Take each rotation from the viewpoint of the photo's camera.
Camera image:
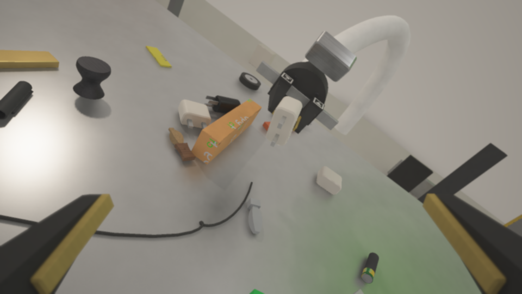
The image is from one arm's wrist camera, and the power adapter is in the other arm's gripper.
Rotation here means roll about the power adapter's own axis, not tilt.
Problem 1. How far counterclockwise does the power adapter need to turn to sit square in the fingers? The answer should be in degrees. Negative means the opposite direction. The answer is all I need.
-17
